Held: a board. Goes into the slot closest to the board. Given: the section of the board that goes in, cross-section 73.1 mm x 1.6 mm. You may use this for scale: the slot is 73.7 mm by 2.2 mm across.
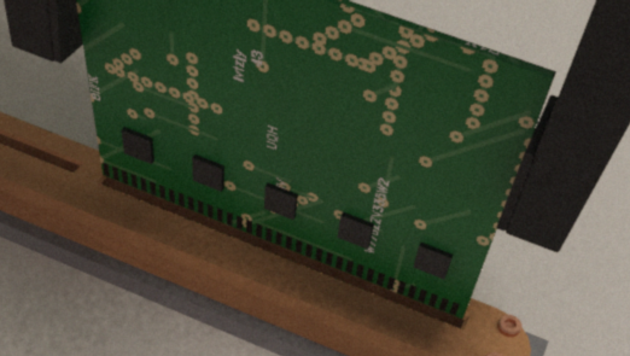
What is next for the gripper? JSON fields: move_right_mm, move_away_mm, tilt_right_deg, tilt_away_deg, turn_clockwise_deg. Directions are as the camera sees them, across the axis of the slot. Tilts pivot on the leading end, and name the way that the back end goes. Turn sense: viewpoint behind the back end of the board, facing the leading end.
{"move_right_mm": -0.1, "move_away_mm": -0.2, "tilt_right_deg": 0, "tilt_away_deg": 0, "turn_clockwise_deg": 0}
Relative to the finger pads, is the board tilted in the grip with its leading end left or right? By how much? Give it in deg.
0.0°
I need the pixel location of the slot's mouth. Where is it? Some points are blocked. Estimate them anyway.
[276, 247]
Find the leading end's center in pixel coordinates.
[277, 242]
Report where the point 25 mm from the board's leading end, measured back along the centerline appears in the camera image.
[285, 145]
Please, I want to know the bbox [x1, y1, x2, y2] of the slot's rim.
[104, 176, 460, 325]
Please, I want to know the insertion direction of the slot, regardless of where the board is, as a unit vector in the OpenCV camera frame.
[-0.08, 0.58, 0.81]
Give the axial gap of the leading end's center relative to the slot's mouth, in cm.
0.14
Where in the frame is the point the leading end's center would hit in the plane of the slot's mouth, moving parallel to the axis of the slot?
[277, 246]
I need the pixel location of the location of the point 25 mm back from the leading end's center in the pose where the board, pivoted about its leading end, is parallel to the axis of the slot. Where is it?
[285, 145]
